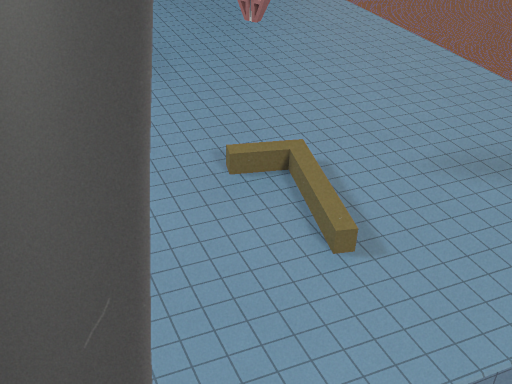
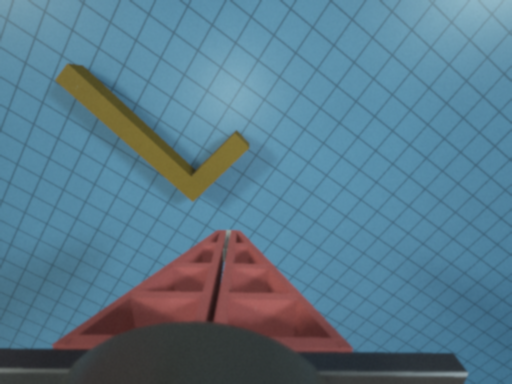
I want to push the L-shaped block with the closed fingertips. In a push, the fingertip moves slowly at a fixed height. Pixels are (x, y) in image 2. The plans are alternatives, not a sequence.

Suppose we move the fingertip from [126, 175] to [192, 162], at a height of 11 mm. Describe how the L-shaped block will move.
It slides, and turns counterclockwise by about 20° (seen from above).

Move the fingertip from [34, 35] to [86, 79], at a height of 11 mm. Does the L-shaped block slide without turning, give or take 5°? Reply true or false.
true

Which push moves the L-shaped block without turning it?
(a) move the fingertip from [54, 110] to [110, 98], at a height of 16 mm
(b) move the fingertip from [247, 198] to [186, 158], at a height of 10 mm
(b)

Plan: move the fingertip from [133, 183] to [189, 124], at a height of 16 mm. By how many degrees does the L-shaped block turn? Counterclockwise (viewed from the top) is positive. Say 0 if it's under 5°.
33

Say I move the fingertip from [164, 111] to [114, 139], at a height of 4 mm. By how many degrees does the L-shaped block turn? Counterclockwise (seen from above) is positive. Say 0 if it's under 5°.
27

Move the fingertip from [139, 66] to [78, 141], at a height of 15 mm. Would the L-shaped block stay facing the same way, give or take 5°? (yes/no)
no
